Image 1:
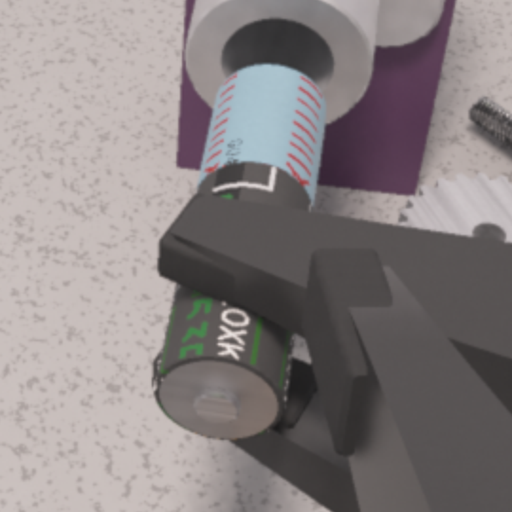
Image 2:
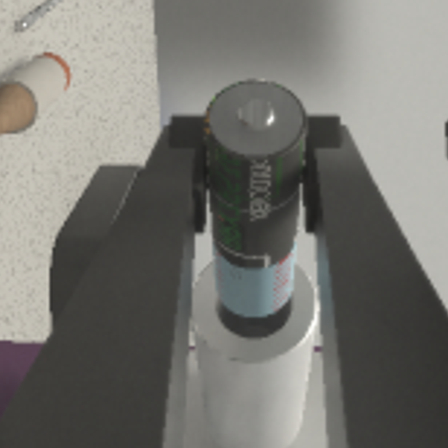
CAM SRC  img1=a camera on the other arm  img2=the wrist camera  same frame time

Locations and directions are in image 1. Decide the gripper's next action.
It's lined up and straight, so push it straight in.

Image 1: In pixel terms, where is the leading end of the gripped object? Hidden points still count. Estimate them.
(270, 106)

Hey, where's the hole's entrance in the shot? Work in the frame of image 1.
(277, 63)

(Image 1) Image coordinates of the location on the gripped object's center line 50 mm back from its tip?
(218, 400)

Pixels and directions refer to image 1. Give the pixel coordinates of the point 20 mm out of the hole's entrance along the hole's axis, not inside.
(260, 163)

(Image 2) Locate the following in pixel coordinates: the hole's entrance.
(253, 303)

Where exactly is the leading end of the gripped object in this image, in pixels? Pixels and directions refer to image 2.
(253, 283)

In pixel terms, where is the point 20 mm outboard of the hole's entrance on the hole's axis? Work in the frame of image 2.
(253, 254)

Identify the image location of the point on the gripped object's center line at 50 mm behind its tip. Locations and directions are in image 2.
(255, 117)

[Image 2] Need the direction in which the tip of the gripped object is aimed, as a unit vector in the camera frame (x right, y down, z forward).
[-0.01, 0.60, 0.80]

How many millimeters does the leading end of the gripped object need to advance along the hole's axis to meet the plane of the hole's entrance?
8.9 mm

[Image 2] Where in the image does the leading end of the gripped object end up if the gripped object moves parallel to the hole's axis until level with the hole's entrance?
(253, 303)

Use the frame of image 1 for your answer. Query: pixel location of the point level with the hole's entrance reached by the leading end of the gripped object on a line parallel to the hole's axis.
(277, 63)
